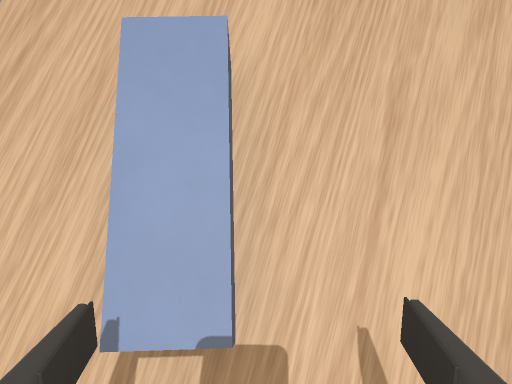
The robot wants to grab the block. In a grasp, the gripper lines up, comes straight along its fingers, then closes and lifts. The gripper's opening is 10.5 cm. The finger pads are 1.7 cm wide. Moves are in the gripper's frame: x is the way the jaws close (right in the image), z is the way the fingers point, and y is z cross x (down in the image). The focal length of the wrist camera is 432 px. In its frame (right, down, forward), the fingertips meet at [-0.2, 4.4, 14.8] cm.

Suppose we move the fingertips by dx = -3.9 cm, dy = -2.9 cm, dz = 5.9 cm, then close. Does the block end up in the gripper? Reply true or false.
true

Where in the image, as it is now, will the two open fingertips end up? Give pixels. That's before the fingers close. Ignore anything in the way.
[47, 199] and [278, 197]

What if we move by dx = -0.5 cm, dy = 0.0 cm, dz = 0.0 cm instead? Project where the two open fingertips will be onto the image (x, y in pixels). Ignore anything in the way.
[80, 323] and [386, 319]

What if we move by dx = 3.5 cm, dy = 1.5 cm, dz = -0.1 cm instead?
[200, 363] and [499, 358]

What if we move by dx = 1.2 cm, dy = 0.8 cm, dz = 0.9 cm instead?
[139, 328] and [423, 324]
